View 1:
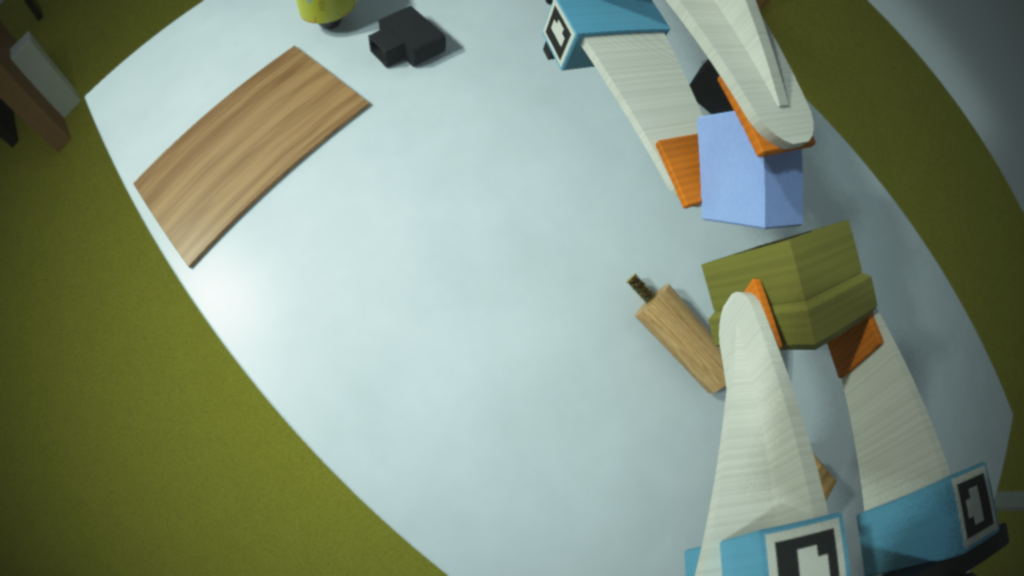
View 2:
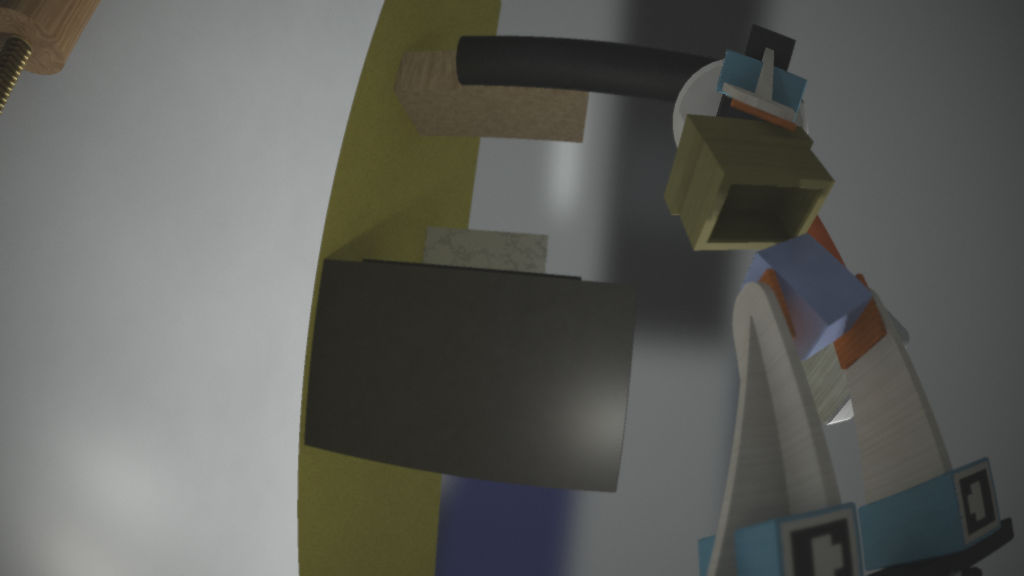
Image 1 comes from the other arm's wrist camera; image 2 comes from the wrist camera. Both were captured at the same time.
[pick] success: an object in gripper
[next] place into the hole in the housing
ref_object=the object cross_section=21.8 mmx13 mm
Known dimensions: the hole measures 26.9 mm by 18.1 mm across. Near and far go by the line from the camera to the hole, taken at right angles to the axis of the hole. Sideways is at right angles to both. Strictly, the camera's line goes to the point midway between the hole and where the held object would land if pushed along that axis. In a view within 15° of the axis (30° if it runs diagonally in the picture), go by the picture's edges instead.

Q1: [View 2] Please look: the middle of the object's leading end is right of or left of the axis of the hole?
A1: left
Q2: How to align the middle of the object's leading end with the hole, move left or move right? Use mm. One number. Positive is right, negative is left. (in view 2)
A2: +3.7
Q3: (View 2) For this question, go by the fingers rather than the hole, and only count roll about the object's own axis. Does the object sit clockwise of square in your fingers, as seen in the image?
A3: No
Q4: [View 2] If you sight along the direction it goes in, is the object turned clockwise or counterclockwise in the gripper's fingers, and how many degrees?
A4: Counterclockwise, 2 degrees
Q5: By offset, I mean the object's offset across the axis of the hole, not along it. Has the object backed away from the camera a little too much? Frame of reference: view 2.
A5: Yes
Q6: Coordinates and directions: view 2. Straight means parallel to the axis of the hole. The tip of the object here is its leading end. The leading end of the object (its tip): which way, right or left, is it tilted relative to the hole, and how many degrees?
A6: Left, 19°
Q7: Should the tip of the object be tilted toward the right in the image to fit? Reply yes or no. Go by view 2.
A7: yes
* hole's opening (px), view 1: [773, 242]
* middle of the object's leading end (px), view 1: [750, 222]
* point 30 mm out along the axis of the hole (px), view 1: [734, 131]
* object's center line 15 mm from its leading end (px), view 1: [749, 157]
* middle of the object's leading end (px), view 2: [773, 260]
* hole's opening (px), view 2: [766, 215]
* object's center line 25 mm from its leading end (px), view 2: [840, 327]
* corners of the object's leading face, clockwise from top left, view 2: [755, 252], [804, 233], [789, 267], [740, 288]
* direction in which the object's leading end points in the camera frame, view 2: [-0.37, -0.65, 0.66]
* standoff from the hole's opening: 6.1 mm
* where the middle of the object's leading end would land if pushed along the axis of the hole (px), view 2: [765, 242]
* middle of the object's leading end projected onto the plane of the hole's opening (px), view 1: [758, 248]
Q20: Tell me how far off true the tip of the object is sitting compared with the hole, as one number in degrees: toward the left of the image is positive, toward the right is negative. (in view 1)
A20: 19°
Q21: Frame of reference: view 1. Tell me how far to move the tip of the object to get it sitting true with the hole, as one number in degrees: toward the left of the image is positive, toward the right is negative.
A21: -19°
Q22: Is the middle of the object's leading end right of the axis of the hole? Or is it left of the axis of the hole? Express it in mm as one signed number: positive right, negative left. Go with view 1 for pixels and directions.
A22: -3.9
